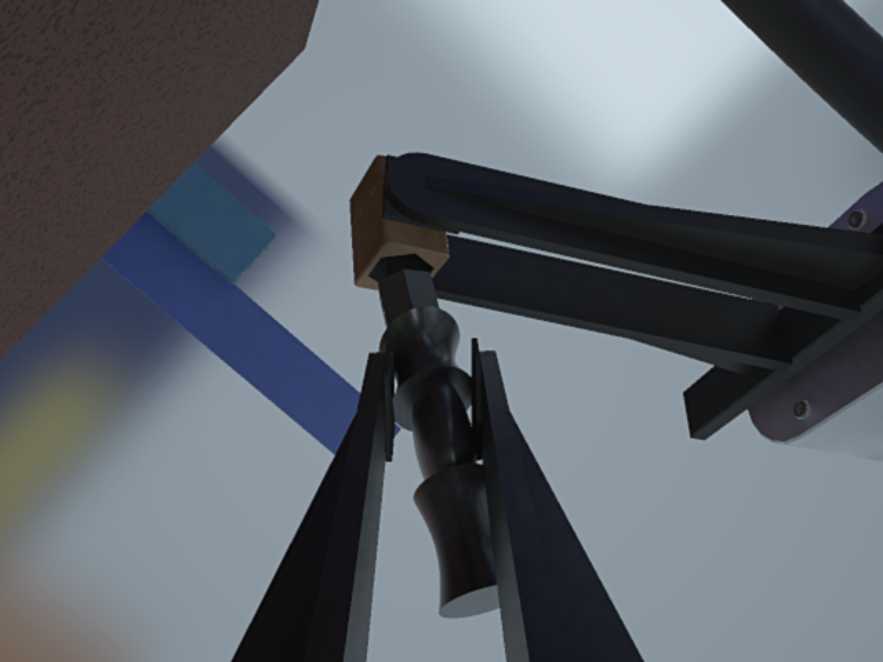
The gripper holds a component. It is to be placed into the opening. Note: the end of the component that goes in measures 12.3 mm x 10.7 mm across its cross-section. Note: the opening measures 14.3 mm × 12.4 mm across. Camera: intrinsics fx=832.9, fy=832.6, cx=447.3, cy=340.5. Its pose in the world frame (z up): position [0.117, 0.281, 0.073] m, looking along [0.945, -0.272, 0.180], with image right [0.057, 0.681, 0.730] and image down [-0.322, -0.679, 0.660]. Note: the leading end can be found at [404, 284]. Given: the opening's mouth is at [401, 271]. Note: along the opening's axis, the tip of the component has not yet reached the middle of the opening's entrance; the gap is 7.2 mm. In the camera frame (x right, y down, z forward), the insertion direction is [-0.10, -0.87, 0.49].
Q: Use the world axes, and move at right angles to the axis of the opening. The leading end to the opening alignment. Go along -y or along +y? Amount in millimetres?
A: -y, 3.7 mm
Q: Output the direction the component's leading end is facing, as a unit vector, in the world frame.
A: [0.68, 0.32, -0.67]
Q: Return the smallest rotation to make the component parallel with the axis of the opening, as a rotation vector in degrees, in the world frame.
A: [5, -6, 2]
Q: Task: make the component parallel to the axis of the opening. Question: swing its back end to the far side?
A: No
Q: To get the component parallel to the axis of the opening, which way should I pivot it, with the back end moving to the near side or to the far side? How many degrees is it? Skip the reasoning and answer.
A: Near side, 3°
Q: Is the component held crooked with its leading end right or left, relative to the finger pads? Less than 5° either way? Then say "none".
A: Left
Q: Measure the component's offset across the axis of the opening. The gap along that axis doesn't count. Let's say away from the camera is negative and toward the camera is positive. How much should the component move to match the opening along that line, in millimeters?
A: -6.2 mm
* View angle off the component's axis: 60°
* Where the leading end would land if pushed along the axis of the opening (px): [401, 255]
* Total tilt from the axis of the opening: 8°
